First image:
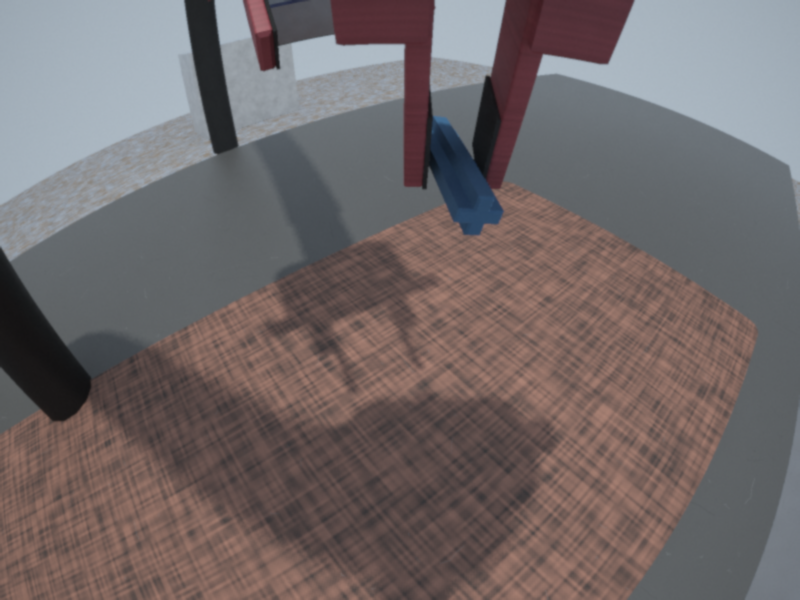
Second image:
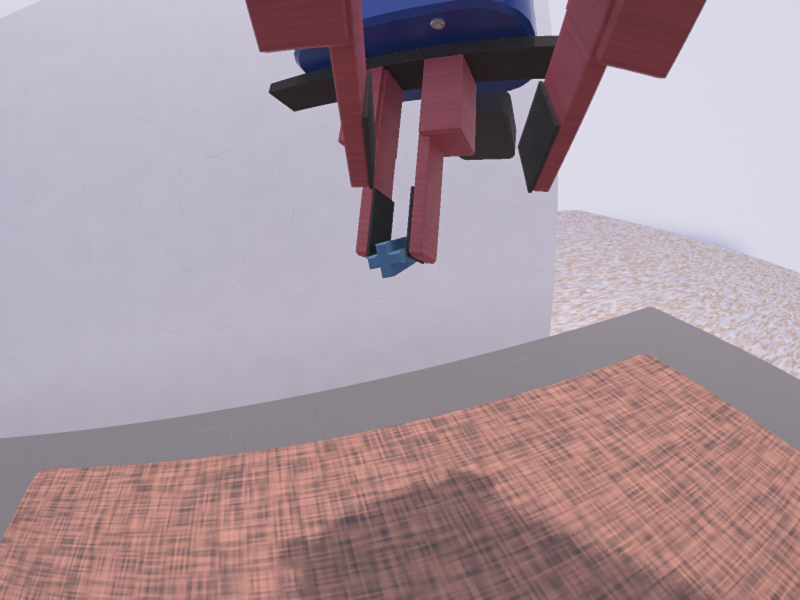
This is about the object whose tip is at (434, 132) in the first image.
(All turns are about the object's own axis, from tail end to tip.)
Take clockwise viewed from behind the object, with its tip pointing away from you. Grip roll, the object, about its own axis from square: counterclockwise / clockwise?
Clockwise
